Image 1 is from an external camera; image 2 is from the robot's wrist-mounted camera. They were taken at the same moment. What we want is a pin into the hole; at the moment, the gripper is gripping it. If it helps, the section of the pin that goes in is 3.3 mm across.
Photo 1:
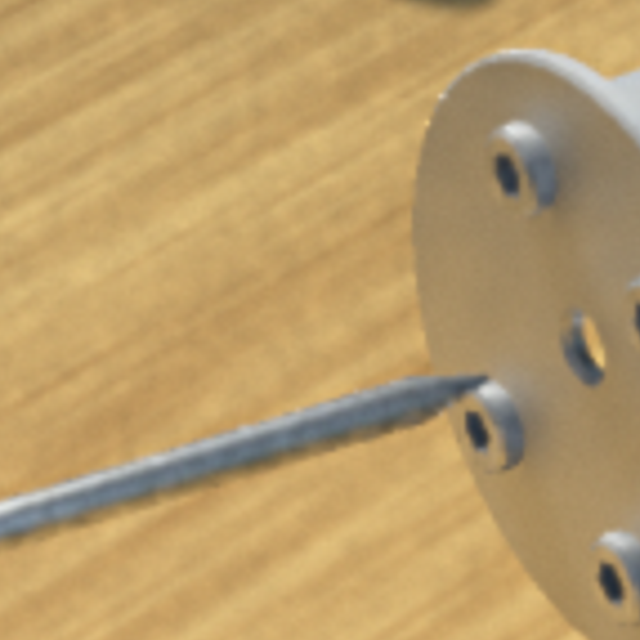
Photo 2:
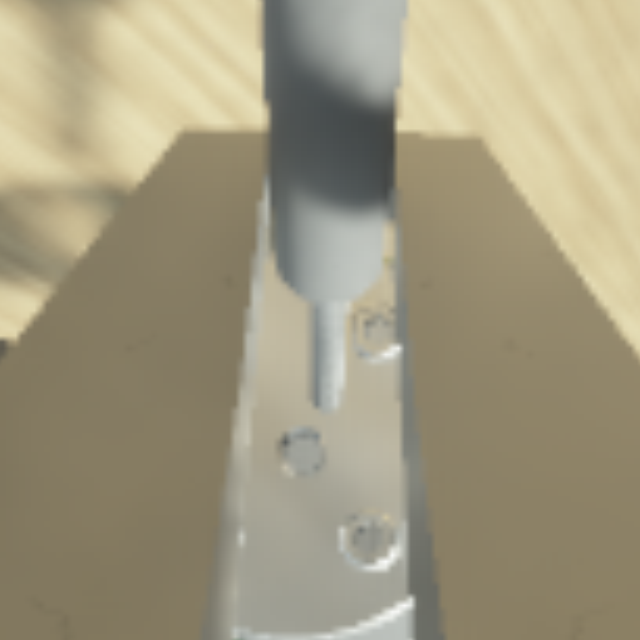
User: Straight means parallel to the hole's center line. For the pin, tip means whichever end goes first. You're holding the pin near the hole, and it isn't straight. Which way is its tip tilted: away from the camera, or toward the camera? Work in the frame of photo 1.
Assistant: toward

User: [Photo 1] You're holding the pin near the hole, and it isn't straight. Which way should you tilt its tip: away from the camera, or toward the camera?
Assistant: away

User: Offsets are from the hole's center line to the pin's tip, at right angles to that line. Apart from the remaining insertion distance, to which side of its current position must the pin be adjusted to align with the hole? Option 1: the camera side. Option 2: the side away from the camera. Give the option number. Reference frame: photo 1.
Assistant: 1

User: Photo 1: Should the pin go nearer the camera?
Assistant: Yes
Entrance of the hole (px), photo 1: x=581, y=347
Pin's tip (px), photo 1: x=487, y=378
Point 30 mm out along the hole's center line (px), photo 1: x=186, y=485
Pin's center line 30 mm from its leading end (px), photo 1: x=65, y=507
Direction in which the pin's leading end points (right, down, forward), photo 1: [0.93, -0.27, 0.24]
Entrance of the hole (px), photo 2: x=302, y=452
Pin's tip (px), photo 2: x=326, y=411
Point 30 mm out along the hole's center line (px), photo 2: x=252, y=380
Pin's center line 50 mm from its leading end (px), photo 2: x=330, y=200
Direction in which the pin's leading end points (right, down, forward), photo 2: [-0.05, 0.39, 0.92]
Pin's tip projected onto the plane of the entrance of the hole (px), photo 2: x=332, y=422
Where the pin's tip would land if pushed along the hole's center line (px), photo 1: x=551, y=356
